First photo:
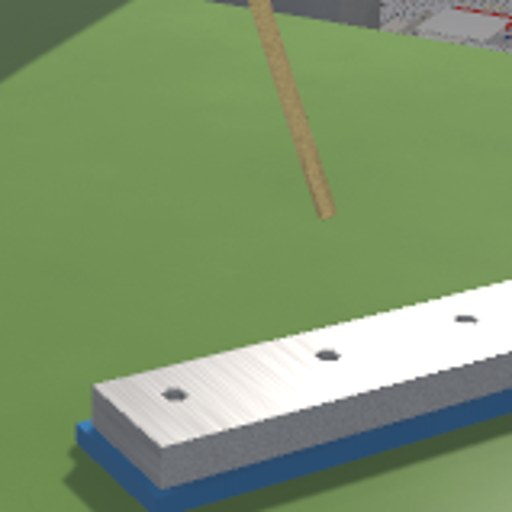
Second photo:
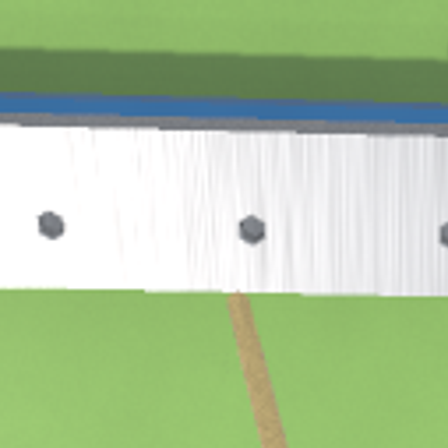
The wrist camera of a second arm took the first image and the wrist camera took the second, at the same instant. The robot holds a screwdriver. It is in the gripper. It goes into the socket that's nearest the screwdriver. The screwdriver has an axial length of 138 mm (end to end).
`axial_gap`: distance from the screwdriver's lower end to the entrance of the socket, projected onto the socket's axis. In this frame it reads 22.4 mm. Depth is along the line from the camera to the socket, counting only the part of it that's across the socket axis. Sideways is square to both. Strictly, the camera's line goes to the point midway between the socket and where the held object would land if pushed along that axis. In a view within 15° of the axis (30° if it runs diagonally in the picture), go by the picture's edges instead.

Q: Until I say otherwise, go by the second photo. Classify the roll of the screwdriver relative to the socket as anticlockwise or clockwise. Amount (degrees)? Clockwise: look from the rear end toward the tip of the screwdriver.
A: Unclear from this view: somewhere between 23° clockwise and 14° anticlockwise. A closer look or another angle would help.
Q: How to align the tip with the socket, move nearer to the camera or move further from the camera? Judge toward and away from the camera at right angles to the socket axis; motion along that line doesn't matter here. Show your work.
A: The second photo: tip at x=237, y=300, socket at x=252, y=230
The first photo: tip at x=328, y=216, socket at x=328, y=355
Let g be the gap along the axis, d the offset away from the second photo's camera, and s the offset to the right in the second photo
s ≈ 0.8 mm
In the second photo it looks 8.5 mm out along the axis: 0.3 g + 0.96 d = 8.5
In the first photo it looks 20.8 mm out along the axis: 0.89 g + 0.43 d - 0.12 s = 20.8
Solving: g = 22.6 mm, d = 1.8 mm
Answer: Nearer
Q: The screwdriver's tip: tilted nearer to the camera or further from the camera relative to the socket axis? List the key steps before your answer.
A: Tip at x=237, y=300
20 mm back along its center line: x=263, y=400
If it were straight, that would be at x=220, y=356
The difference has a component of 30.9 px further from the camera
At about 8.06 px/mm, that's 30.9 / 8.06 = 3.8 mm
Its rear end leans asin(3.8 / 20) = 11° that way, so its tip points nearer to the camera
Answer: Nearer
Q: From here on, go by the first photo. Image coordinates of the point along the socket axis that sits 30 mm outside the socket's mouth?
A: x=339, y=174
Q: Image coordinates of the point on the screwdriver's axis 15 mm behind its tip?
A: x=298, y=123
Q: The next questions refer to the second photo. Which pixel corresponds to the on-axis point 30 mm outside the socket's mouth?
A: x=229, y=303
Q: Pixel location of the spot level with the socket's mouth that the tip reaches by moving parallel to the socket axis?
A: x=253, y=246
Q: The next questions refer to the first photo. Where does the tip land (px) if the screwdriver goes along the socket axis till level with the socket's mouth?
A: x=320, y=349
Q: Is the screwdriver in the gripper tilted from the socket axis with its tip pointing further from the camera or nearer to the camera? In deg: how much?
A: 6° nearer
